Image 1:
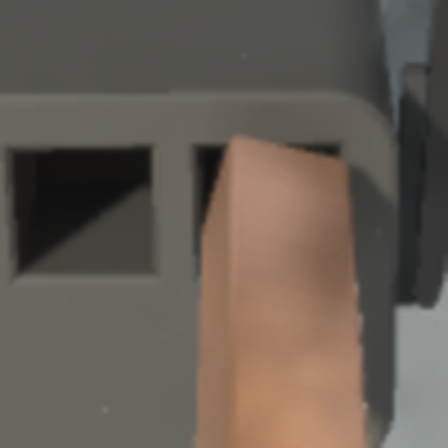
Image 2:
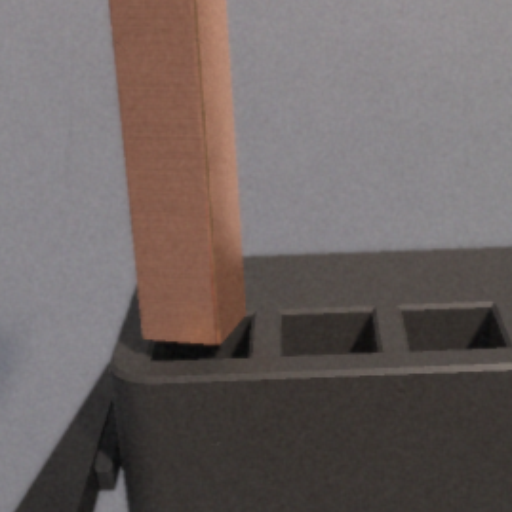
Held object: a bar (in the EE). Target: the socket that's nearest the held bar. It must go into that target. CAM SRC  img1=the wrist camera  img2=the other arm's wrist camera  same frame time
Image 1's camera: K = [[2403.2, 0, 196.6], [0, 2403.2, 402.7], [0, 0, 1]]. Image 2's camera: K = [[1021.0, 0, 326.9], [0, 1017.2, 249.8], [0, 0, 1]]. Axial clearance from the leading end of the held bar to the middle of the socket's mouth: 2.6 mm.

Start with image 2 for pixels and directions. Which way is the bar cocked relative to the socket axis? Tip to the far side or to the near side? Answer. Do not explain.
Near side
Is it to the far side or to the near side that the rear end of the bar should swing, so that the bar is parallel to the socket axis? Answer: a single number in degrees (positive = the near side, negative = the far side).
+4
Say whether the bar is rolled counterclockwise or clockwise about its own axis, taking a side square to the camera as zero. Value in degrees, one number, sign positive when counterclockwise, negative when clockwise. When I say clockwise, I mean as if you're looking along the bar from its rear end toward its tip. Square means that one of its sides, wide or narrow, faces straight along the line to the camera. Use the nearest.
-23
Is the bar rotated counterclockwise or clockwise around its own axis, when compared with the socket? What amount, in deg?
Clockwise, 16°
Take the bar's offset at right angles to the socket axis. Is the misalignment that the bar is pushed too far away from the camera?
No
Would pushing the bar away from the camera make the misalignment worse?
No
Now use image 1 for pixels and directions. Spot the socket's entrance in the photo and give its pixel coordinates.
(269, 213)
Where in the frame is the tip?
(274, 200)
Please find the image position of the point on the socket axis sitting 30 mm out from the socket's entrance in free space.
(270, 387)
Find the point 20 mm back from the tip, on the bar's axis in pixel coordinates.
(277, 327)
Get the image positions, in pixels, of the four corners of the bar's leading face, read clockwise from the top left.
(231, 133), (350, 162), (317, 265), (200, 238)
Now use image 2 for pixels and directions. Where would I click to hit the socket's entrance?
(202, 334)
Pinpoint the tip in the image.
(195, 325)
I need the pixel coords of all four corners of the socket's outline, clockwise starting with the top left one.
(161, 315), (251, 312), (247, 355), (149, 359)
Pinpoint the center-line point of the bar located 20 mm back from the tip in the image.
(182, 164)
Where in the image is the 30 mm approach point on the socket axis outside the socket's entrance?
(182, 98)
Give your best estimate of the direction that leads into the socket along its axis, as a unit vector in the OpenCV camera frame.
[0.03, 0.92, 0.39]
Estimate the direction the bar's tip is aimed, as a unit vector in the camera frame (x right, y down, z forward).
[0.03, 0.95, 0.32]
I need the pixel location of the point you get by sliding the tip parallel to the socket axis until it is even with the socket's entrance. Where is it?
(197, 343)
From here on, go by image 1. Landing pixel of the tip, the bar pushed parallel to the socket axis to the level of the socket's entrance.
(274, 188)
